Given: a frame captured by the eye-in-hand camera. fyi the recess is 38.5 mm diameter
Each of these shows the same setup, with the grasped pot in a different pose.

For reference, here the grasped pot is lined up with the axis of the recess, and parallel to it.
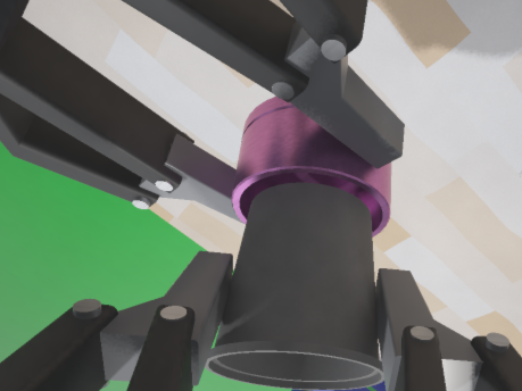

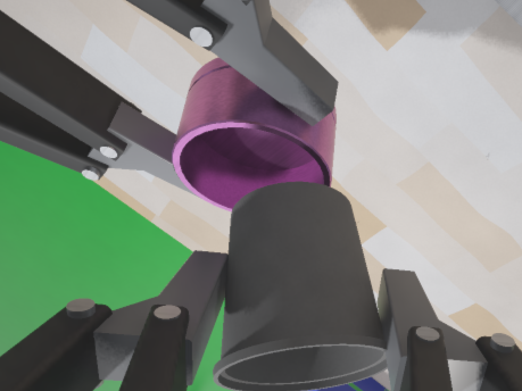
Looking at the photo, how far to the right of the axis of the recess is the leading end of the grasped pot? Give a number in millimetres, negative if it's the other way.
11.9

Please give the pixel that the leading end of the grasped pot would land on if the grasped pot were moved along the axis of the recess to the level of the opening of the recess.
(296, 186)

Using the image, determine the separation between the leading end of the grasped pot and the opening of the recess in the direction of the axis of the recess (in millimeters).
9.9

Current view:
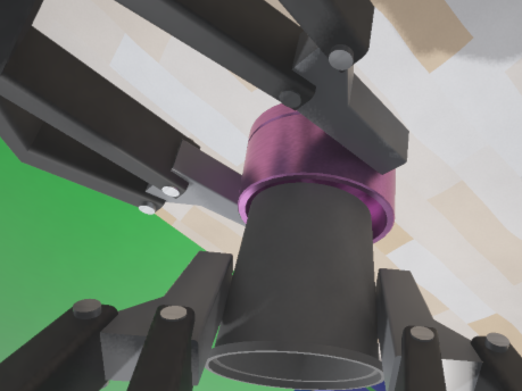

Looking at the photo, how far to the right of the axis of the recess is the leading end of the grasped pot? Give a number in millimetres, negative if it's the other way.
-1.5

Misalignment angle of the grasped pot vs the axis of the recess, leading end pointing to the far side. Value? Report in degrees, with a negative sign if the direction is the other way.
0

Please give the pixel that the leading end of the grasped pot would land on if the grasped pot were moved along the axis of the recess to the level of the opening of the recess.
(311, 215)

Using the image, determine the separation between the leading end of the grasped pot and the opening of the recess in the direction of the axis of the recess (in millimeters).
0.2

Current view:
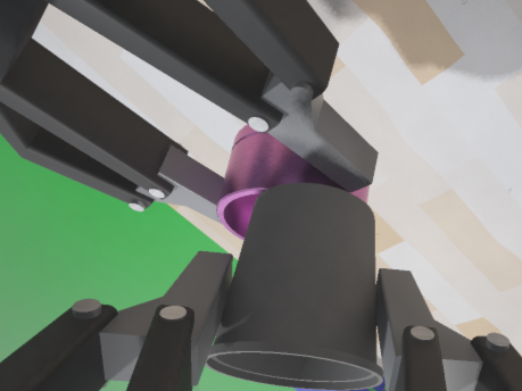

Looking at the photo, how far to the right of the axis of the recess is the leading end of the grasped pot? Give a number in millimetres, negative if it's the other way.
6.1

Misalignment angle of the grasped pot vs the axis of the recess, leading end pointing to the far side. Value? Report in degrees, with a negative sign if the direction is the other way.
1

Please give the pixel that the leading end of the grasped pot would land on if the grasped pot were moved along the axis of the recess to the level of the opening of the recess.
(315, 213)

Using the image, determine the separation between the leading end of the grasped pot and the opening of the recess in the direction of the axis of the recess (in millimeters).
0.8

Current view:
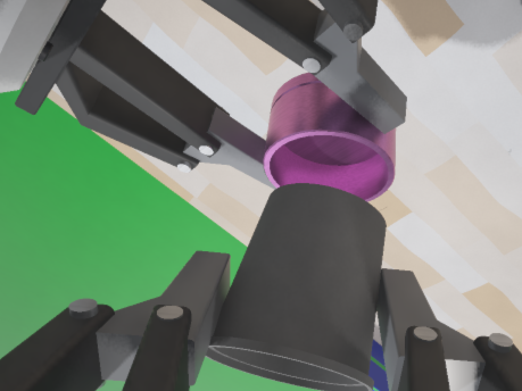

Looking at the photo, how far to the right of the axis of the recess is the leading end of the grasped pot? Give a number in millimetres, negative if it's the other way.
0.4

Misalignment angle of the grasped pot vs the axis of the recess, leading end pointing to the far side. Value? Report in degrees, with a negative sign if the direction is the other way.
-3

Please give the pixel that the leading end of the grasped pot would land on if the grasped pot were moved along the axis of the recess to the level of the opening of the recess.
(333, 137)

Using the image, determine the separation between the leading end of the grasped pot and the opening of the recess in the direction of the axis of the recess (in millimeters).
26.3

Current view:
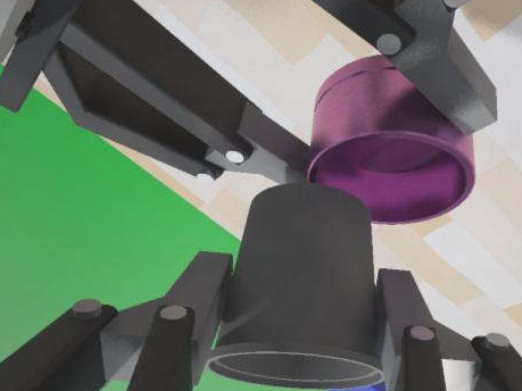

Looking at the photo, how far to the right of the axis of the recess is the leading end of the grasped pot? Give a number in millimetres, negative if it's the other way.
-20.4

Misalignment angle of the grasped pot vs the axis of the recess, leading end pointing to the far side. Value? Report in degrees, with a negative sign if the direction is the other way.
0

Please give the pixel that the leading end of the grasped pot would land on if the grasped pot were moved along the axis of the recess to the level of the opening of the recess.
(312, 200)

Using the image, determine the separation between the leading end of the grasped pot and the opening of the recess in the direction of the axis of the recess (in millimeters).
4.8
